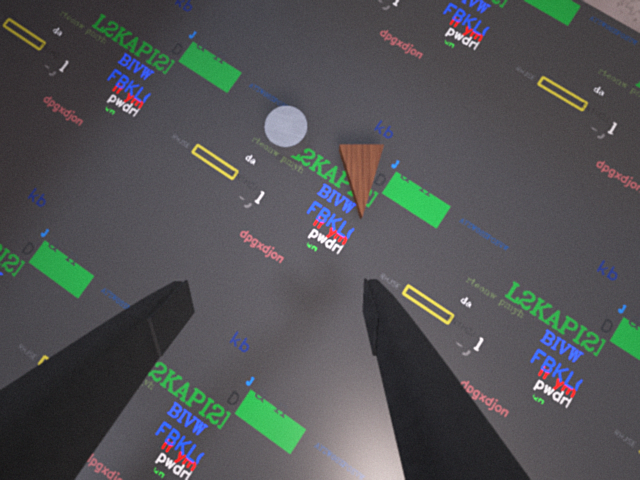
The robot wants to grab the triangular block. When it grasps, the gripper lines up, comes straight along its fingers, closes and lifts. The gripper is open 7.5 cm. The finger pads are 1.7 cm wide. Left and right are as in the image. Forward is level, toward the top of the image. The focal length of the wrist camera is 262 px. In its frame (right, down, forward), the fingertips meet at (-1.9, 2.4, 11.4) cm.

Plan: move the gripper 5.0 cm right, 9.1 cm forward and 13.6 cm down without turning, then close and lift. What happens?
It's held firmly, and lifts cleanly.

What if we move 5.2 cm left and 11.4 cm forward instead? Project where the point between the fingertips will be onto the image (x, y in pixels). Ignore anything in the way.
(169, 52)

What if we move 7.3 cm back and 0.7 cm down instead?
(277, 461)

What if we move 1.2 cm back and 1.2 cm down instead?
(282, 317)
